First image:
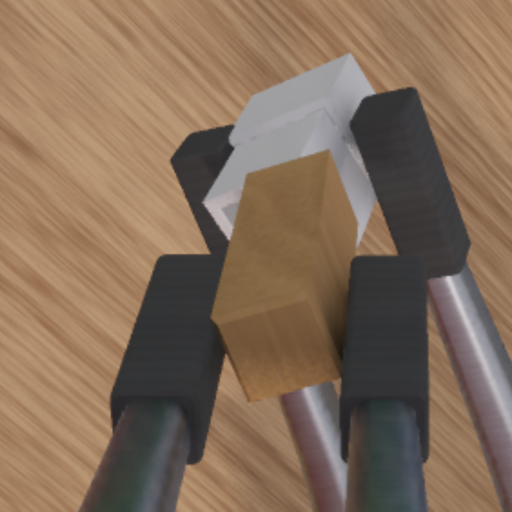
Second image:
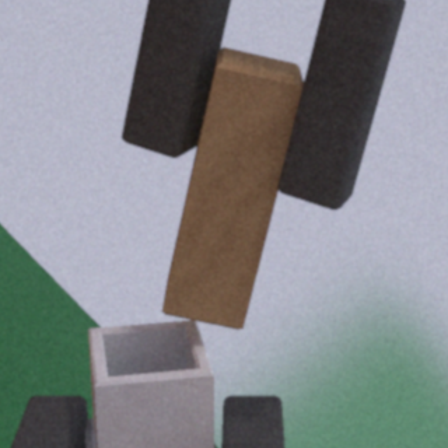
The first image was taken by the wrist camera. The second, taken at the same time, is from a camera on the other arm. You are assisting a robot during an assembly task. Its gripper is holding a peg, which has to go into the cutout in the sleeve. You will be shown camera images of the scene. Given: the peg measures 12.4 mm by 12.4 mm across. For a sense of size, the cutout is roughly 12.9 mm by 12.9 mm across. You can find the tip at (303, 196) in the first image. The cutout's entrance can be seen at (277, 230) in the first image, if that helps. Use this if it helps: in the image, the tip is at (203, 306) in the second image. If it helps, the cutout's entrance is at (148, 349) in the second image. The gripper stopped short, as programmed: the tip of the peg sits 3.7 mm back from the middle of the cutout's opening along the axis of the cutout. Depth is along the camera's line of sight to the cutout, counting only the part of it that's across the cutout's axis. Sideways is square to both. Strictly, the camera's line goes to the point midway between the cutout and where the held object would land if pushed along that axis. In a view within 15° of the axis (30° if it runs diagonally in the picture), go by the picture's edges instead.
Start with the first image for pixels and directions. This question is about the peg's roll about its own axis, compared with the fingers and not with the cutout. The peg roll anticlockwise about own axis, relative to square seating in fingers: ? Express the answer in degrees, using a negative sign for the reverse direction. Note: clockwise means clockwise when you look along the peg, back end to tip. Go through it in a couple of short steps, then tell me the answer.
Across its tip, its midline runs from (267, 207) to (339, 185)
Square in the fingers, that would run from (264, 196) to (341, 196)
So it's rolled about 18° anticlockwise
=> +18
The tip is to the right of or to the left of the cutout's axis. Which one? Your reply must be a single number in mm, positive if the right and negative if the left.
+1.2
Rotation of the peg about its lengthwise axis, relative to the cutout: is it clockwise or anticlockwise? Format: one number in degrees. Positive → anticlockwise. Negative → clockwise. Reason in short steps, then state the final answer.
Across its tip, its midline runs from (267, 207) to (339, 185)
Matched to the cutout, that would run from (270, 213) to (336, 179)
So it's rolled about 11° clockwise
=> -11
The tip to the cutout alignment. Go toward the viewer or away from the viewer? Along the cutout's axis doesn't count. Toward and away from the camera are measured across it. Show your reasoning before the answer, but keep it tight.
The first image: tip at (303, 196), cutout at (277, 230)
The second image: tip at (203, 306), cutout at (148, 349)
Let g be the gap along the axis, d the offset away from the first image's camera, and s the offset to the right in the first image
s ≈ 1.2 mm
In the first image it looks -5.9 mm out along the axis: 0.62 g + 0.78 d = -5.9
In the second image it looks 6.2 mm out along the axis: 0.87 g - 0.33 d - 0.37 s = 6.2
Solving: g = 3.7 mm, d = -10.5 mm
=> Away
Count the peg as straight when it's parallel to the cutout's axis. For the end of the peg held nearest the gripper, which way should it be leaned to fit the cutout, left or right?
left
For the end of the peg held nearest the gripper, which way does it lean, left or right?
right
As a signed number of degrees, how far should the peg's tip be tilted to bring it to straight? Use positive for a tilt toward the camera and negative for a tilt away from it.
+10°
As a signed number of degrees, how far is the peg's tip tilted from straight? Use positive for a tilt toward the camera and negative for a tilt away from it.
-10°
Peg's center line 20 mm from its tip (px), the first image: (292, 267)
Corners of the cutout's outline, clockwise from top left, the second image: (102, 332), (185, 325), (197, 367), (108, 375)
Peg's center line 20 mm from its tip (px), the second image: (231, 186)
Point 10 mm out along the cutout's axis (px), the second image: (146, 289)
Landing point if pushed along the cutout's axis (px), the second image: (203, 327)
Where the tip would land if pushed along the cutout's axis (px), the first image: (309, 182)
